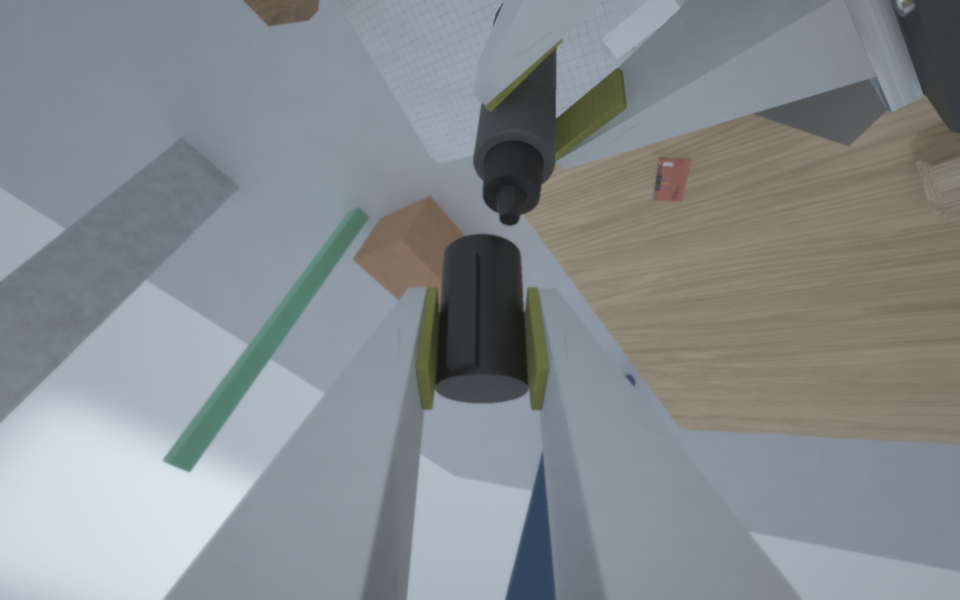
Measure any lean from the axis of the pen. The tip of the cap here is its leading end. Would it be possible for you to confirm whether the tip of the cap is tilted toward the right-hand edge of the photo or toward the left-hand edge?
It is tilted toward the left-hand edge.

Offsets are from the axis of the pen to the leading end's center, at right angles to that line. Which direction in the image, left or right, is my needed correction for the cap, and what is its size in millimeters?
Right, 6 mm

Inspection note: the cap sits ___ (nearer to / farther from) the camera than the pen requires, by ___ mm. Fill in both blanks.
Farther from, 15 mm
